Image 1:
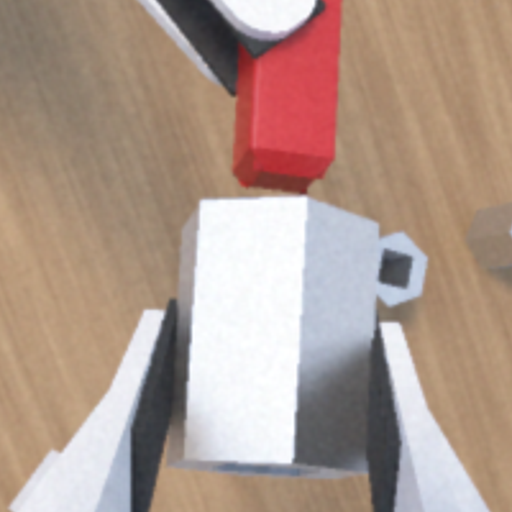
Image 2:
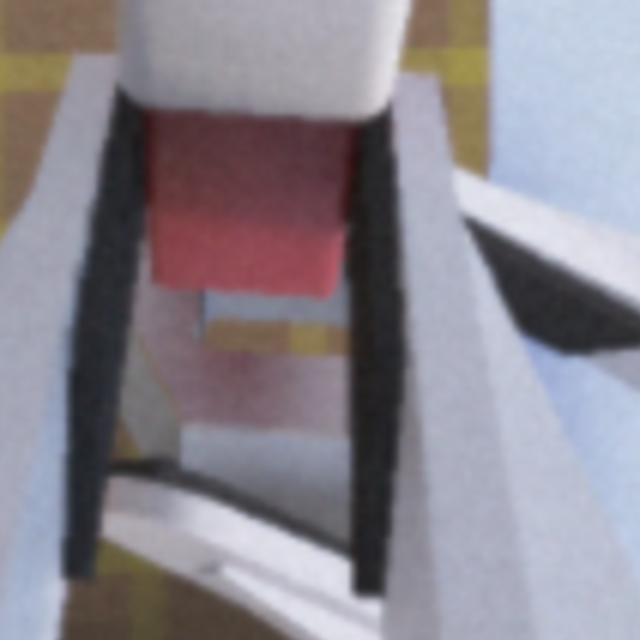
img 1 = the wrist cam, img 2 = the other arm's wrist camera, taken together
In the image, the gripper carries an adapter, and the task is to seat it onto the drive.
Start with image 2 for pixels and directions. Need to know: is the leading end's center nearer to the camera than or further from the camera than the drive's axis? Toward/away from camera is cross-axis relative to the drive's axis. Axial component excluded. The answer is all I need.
Nearer
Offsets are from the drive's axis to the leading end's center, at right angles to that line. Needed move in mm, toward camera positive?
-0.6 mm
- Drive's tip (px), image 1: [281, 182]
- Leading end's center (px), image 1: [278, 224]
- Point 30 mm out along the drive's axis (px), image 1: [266, 456]
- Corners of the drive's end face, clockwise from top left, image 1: [254, 166], [325, 176], [305, 197], [238, 188]
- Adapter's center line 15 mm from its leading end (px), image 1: [270, 363]
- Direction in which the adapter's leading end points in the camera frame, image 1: [0.05, -0.99, 0.15]
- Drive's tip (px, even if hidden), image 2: [246, 217]
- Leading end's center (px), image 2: [293, 266]
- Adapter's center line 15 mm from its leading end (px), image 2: [284, 345]
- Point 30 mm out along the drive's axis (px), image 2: [236, 374]
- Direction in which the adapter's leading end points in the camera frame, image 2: [0.02, -0.35, -0.94]
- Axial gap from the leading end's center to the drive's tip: 5.5 mm
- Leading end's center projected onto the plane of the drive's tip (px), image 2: [297, 233]
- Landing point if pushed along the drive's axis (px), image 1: [281, 174]
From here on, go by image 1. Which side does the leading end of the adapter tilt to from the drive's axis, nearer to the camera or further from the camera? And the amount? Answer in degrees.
0 degrees
